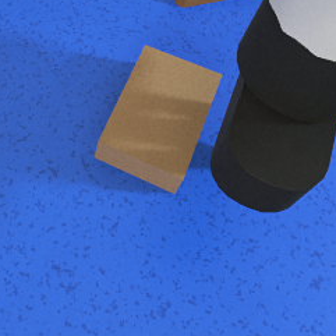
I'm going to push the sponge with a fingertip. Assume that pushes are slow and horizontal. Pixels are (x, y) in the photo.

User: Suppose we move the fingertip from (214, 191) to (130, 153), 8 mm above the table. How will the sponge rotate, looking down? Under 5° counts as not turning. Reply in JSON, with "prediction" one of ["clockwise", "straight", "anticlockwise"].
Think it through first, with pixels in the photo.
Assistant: In the photo, it goes mostly left.
The center of mass is at (158, 115).
The push's line passes below the center of mass.
Pushing left, below the center of mass, turns it clockwise.
Answer: {"prediction": "clockwise"}
